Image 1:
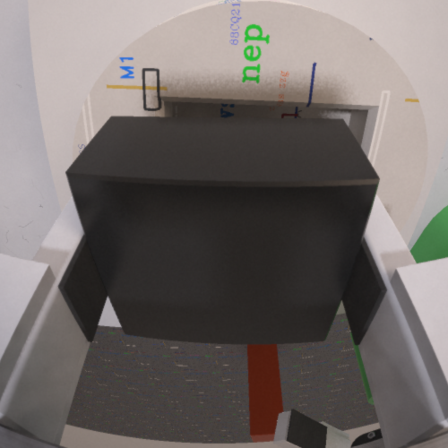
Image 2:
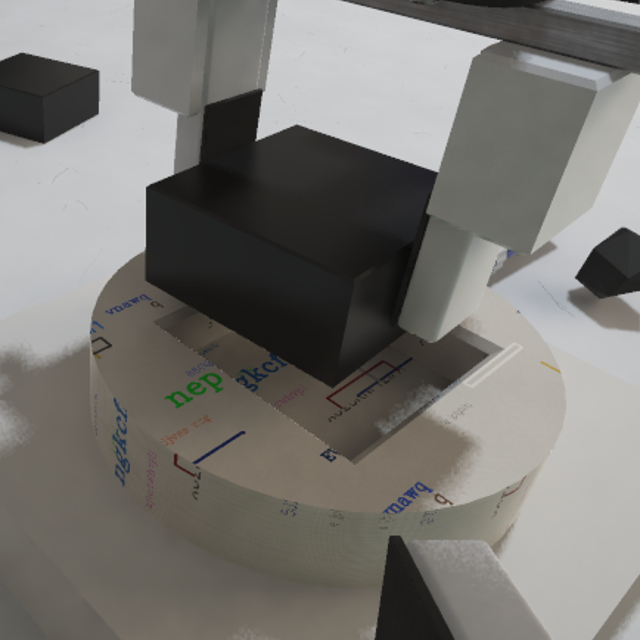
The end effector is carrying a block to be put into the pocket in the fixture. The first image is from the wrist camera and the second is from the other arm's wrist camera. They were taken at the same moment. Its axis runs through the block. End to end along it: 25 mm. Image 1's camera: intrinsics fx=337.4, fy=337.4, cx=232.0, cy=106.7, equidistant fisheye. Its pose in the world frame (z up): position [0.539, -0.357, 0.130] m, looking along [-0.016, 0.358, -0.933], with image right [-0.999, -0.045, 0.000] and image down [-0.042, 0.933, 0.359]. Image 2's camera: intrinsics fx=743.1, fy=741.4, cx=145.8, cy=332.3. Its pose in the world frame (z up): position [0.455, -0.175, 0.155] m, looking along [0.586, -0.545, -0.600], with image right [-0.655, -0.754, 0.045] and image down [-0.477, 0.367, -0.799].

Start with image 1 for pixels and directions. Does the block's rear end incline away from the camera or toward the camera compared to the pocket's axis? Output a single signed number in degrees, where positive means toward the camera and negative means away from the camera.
-1
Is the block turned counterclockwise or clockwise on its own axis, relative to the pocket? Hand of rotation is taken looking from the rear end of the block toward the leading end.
Counterclockwise
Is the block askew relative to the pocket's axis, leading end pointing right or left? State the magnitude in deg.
Right, 2°
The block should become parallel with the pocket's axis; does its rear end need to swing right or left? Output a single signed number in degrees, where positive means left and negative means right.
-2
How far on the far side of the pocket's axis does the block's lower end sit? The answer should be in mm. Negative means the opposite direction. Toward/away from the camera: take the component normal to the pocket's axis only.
-2.5
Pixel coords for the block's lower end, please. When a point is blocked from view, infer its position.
(226, 209)
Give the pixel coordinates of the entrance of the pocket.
(261, 197)
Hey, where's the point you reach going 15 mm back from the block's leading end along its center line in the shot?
(223, 251)
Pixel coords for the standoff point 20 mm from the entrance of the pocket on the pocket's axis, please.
(268, 247)
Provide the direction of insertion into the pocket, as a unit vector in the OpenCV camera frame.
[0.00, -0.36, 0.93]
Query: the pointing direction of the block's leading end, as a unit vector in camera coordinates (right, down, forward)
[0.03, -0.38, 0.92]
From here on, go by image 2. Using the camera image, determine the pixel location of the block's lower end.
(304, 286)
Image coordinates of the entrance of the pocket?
(327, 335)
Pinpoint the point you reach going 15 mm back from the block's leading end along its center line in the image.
(313, 229)
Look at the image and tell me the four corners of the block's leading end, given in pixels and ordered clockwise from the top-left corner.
(149, 282), (284, 213), (460, 289), (331, 387)
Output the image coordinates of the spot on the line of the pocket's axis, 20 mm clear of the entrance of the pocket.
(345, 261)
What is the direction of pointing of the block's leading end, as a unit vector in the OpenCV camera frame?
[-0.01, 0.80, 0.60]
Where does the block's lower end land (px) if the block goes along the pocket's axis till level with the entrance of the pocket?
(298, 313)
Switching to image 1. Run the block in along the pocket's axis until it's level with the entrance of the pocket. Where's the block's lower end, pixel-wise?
(227, 192)
